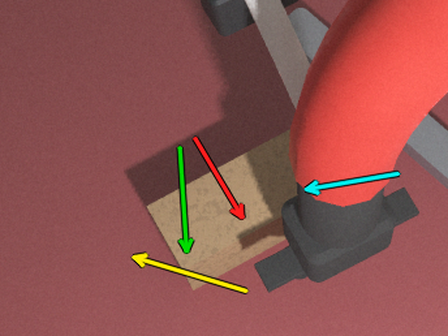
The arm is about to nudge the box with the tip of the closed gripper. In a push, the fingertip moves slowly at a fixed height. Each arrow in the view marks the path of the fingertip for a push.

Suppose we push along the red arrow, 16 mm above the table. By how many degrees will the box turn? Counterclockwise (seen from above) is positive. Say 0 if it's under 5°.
0
